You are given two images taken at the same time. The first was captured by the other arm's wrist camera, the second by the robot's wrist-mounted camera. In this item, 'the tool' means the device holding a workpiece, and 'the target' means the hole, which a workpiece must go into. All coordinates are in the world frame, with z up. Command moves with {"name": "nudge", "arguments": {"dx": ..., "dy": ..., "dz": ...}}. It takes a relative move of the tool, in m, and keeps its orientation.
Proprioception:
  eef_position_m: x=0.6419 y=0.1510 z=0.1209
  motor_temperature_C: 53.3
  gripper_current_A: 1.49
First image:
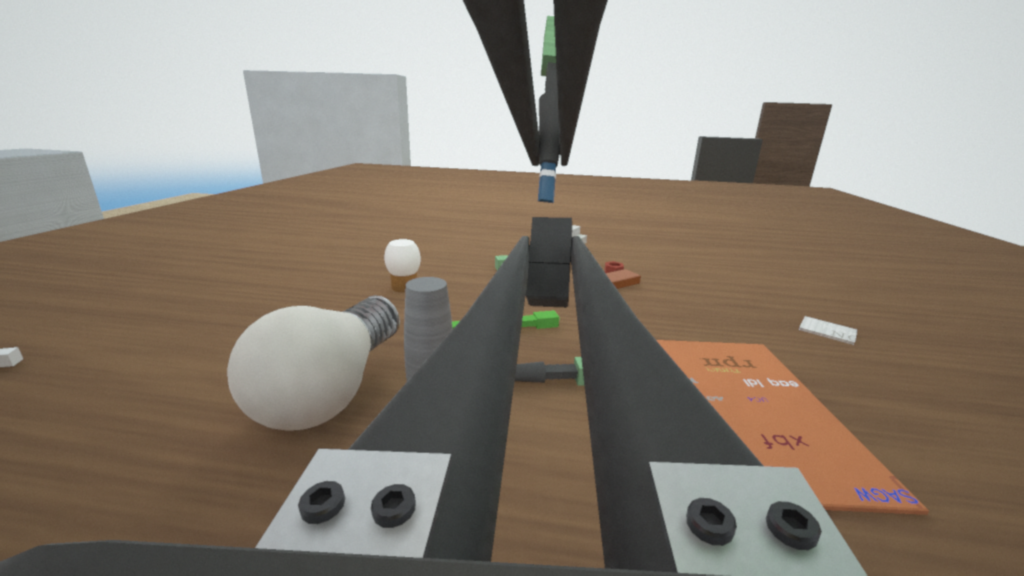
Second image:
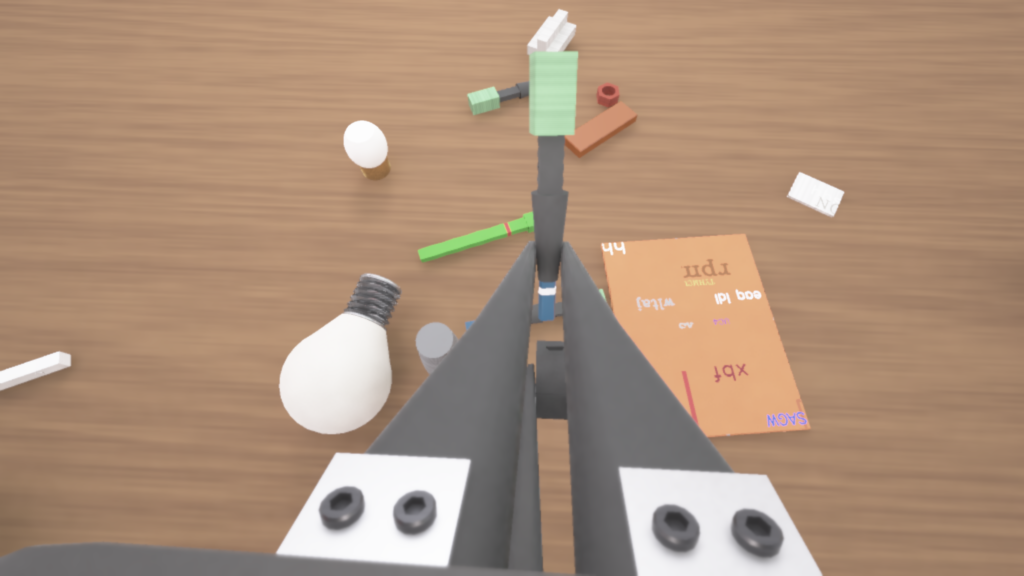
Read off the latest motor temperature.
53.3 C
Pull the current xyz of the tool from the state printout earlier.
x=0.6419 y=0.1510 z=0.1209
